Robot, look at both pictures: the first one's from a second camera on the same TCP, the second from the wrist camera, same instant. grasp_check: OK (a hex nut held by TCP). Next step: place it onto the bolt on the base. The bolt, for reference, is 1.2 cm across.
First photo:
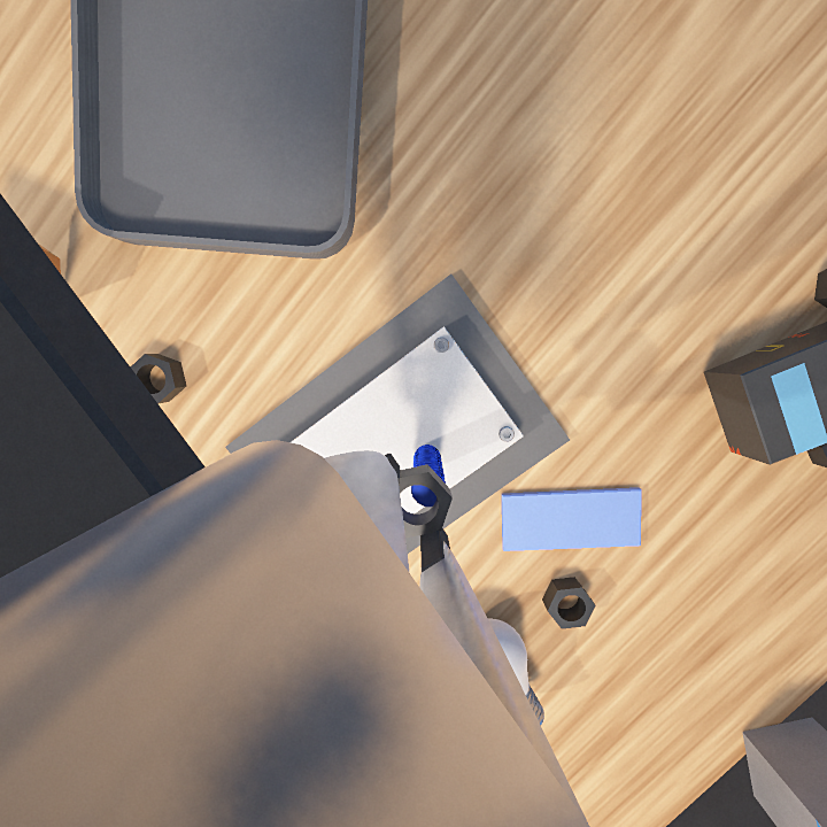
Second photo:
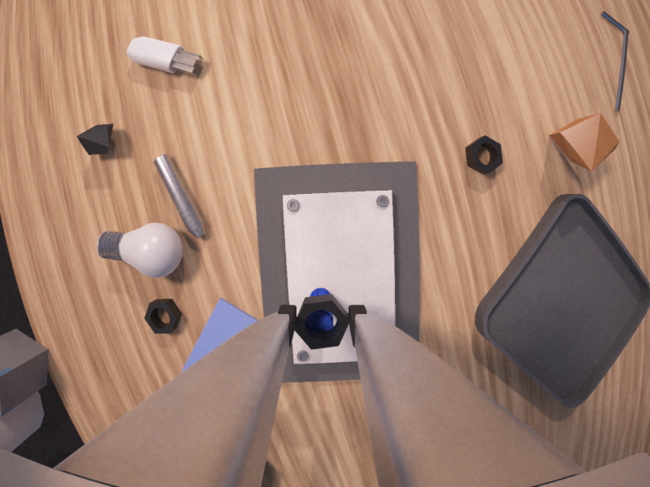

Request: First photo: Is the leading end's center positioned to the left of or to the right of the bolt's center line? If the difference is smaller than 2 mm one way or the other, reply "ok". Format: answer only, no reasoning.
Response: Left

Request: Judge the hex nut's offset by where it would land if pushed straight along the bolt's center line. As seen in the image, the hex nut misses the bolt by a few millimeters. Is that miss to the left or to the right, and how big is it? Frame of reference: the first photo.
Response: To the left, 3.9 mm

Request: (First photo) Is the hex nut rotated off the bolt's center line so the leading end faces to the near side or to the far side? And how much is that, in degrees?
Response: 0.6 degrees to the far side
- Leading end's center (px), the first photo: (417, 495)
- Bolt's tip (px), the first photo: (428, 490)
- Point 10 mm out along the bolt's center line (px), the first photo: (429, 500)
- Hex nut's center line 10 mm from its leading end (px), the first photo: (417, 505)
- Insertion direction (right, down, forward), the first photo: [0.02, -0.14, 0.99]
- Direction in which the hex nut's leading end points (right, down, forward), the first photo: [0.00, -0.13, 0.99]
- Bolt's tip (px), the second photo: (319, 326)
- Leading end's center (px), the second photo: (321, 317)
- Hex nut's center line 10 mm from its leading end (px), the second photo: (321, 325)
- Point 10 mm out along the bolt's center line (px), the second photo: (319, 334)
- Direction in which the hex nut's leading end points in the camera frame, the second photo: [0.00, -0.13, 0.99]
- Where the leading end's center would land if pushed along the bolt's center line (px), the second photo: (321, 317)
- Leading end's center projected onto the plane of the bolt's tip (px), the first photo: (417, 494)
